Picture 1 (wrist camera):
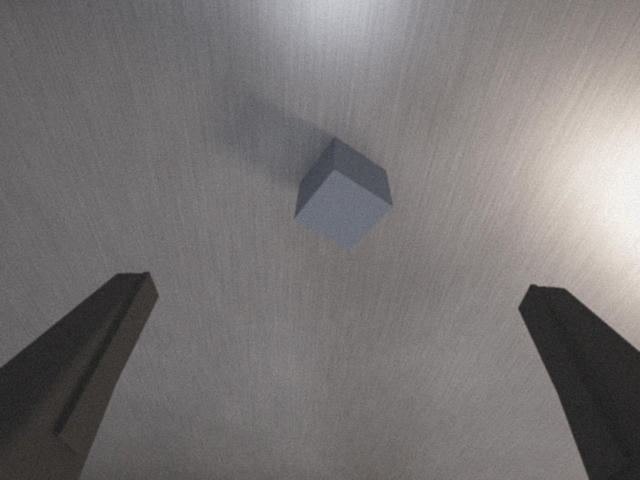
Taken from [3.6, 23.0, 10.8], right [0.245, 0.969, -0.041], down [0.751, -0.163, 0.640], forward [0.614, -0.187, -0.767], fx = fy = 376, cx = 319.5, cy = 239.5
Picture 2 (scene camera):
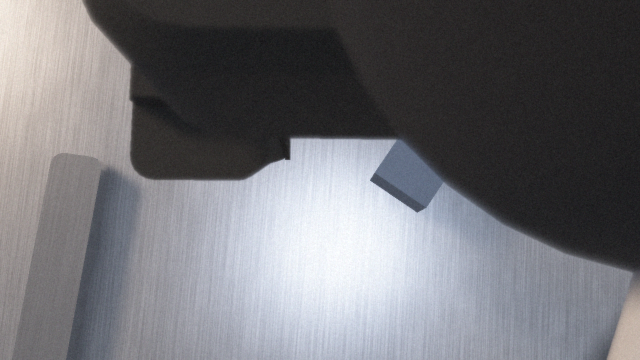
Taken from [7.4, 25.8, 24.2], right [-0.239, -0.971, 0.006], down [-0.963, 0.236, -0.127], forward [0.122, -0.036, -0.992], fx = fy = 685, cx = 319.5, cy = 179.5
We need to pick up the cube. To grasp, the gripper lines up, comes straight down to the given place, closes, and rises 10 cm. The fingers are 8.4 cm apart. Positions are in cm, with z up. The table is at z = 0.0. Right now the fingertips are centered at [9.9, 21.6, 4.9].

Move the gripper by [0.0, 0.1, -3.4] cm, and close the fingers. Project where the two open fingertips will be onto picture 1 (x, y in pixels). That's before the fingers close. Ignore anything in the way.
[202, 200] and [485, 208]

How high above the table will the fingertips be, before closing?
1.6 cm

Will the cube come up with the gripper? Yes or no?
Yes
